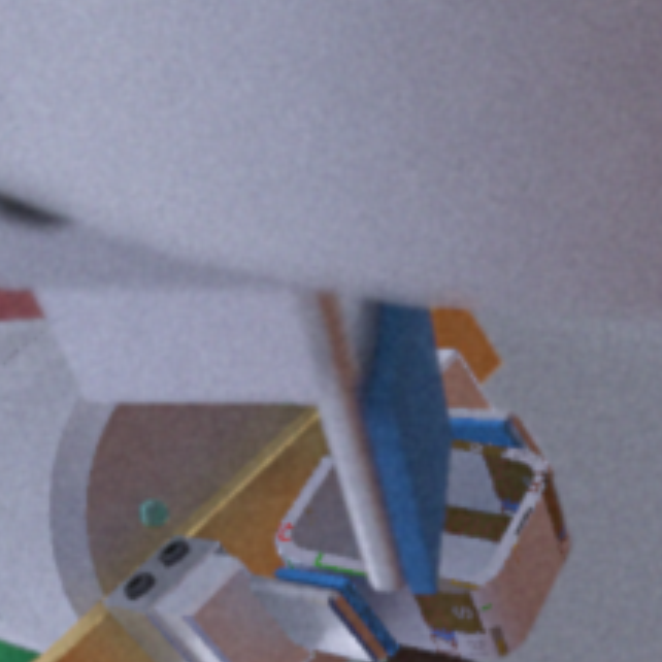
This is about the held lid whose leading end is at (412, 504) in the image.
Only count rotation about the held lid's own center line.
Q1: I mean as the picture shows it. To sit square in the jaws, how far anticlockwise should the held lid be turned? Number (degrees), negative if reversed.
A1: -15.4
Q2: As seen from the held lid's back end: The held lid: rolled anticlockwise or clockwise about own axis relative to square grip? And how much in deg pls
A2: 15.4 degrees clockwise
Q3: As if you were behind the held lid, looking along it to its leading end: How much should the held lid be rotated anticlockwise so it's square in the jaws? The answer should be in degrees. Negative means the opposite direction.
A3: +15.4
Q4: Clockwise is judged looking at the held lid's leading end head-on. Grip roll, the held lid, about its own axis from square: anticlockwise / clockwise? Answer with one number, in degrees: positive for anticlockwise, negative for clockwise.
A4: +15.4
